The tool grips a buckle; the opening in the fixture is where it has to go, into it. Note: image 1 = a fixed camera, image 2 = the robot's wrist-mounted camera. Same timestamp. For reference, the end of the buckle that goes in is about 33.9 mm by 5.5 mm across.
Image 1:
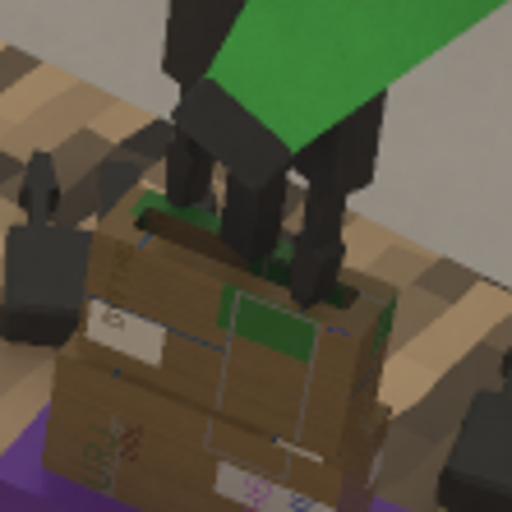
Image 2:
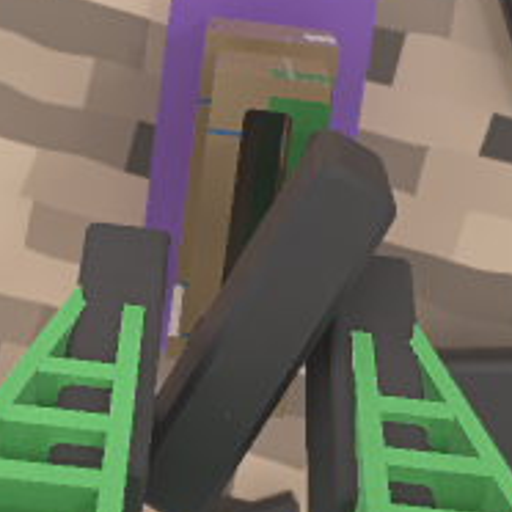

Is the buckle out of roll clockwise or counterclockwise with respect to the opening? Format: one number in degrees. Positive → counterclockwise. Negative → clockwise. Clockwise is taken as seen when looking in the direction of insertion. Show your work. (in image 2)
Across its leading end, its midline runs from (251, 234) to (289, 256)
Matched to the opening, that would run from (248, 242) to (292, 248)
So it's rolled about 23° clockwise
Answer: -23
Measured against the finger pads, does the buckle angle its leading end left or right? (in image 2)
right
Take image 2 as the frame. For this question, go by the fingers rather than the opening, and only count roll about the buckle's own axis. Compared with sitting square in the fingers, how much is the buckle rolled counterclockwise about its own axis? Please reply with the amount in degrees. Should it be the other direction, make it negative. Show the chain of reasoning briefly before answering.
Across its leading end, its midline runs from (251, 234) to (289, 256)
Square in the fingers, that would run from (248, 242) to (292, 248)
So it's rolled about 23° clockwise
Answer: -23
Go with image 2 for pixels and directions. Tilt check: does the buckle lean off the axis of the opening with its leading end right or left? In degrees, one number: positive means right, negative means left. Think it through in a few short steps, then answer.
Leading end at (270, 245)
30 mm back along its center line: (263, 309)
If it were straight, that would be at (274, 315)
The difference has a component of 11.4 px left
At about 9.73 px/mm, that's 11.4 / 9.73 = 1.2 mm
Its back end leans asin(1.2 / 30) = 2° that way, so its leading end points right
Answer: 2
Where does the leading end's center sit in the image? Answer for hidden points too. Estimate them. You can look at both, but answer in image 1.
(247, 246)
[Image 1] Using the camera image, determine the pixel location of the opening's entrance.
(245, 258)
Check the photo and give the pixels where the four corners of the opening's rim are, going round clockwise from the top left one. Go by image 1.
(148, 206), (362, 291), (346, 312), (130, 226)
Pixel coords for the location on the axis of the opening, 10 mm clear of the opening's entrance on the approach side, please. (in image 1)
(255, 204)
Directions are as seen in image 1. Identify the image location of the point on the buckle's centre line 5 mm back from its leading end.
(251, 220)
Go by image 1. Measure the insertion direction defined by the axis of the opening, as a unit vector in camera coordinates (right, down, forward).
[-0.03, 0.82, 0.57]
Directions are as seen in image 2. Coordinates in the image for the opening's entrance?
(250, 248)
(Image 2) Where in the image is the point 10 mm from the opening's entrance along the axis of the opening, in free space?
(250, 269)
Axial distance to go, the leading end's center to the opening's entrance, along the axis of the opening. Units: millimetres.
0.3 mm
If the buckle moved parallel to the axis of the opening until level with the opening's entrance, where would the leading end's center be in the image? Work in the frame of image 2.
(270, 244)
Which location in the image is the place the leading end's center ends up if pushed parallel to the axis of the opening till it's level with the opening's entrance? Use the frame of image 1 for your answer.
(247, 248)
